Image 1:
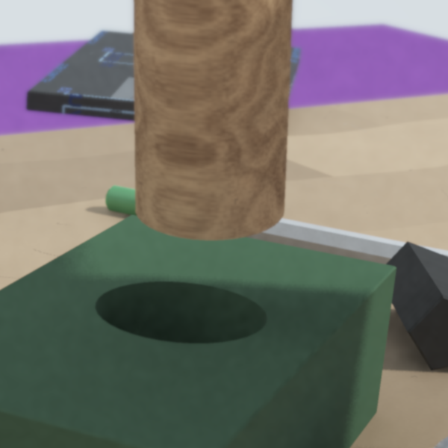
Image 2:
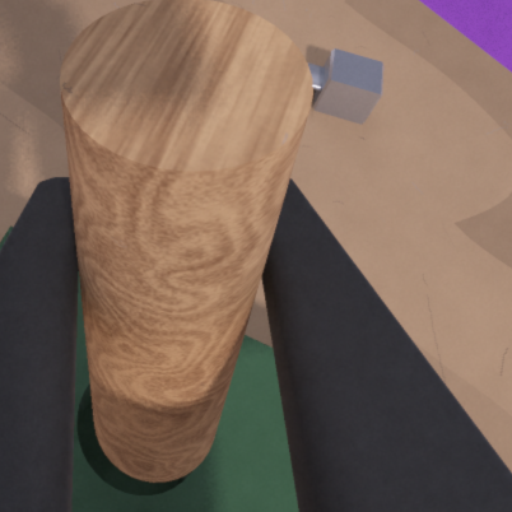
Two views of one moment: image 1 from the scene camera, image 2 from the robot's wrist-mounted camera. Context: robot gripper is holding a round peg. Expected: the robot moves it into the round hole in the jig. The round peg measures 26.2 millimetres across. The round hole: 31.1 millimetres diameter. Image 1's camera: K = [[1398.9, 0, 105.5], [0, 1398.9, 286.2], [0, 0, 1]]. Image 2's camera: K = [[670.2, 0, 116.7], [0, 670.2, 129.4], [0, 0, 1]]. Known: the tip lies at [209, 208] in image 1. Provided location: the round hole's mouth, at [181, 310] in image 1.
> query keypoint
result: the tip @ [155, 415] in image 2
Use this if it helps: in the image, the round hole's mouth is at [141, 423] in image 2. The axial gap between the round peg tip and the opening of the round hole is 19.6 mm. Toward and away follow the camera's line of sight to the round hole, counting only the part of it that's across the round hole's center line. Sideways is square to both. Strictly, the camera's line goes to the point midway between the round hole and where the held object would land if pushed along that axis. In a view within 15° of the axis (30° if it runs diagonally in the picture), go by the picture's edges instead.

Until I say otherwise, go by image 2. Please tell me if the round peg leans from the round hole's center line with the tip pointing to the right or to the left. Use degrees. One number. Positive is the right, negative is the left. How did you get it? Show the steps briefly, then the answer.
Tip at [155, 415]
50 mm back along its center line: [164, 302]
If it were straight, that would be at [208, 325]
The difference has a component of 48.9 px to the left
At about 6.52 px/mm, that's 48.9 / 6.52 = 7.5 mm
Its upper end leans asin(7.5 / 50) = 9° that way, so its tip points to the right
=> 9
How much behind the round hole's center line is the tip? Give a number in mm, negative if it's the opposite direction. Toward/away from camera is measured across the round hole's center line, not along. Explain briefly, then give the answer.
Image 2: tip at [155, 415], round hole at [141, 423]
Image 1: tip at [209, 208], round hole at [181, 310]
Let g be the gap along the axis, d the offset away from image 2's camera, and s the offset to the right in image 2
s ≈ 1.8 mm
In image 2 it looks 2.8 mm out along the axis: 0.29 g + 0.96 d - 0.02 s = 2.8
In image 1 it looks 18.3 mm out along the axis: 0.94 g + 0.17 d + 0.31 s = 18.3
Solving: g = 19.4 mm, d = -2.9 mm
=> -2.9
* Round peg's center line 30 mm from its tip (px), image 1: [212, 43]
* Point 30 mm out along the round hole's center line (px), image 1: [194, 149]
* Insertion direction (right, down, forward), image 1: [-0.06, 0.94, 0.34]
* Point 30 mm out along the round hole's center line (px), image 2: [163, 383]
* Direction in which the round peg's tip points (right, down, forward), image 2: [0.01, 0.67, 0.74]
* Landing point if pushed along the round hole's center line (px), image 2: [141, 438]
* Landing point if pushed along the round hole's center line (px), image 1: [200, 312]
